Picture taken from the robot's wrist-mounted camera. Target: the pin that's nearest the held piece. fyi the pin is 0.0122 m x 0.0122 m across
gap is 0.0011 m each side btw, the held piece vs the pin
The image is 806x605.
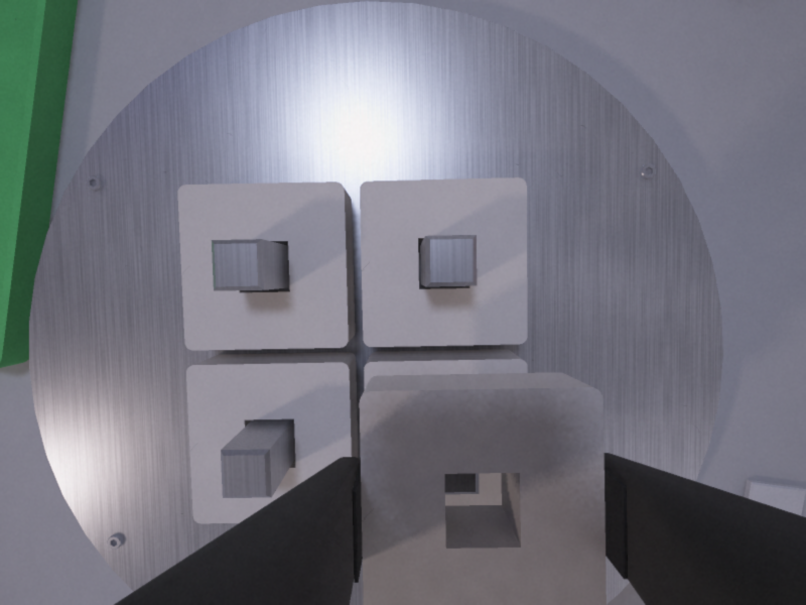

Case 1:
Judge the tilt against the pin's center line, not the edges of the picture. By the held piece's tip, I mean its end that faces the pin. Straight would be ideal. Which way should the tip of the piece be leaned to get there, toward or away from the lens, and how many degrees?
Toward the lens, 3°
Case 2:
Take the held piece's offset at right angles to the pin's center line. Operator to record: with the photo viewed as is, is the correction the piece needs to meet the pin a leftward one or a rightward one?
Leftward
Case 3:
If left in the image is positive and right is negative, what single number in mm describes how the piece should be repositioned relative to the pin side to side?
+3.4 mm
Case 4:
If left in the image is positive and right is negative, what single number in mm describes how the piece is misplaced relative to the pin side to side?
-3.4 mm
